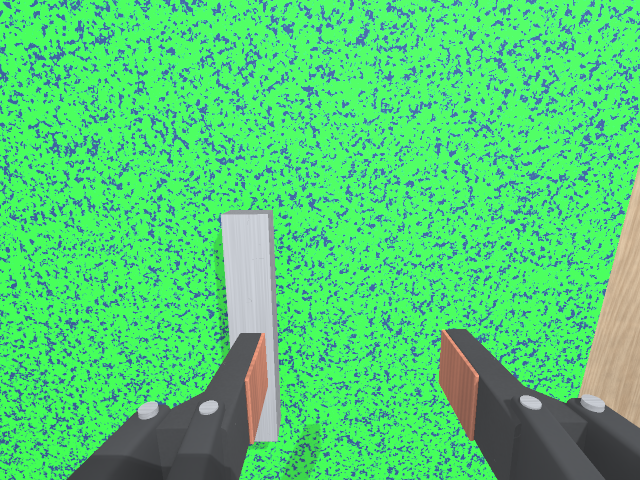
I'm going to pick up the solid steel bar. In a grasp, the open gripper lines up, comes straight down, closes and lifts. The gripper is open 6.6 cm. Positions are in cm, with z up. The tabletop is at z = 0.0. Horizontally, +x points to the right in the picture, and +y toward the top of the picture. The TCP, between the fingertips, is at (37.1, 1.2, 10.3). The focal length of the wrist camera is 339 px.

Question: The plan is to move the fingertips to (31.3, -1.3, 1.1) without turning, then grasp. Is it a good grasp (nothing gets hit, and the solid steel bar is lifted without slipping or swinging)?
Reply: Yes.

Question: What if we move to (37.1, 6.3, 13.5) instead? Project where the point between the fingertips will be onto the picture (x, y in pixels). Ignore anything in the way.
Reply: (367, 249)

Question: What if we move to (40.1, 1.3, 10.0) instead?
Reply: (429, 353)
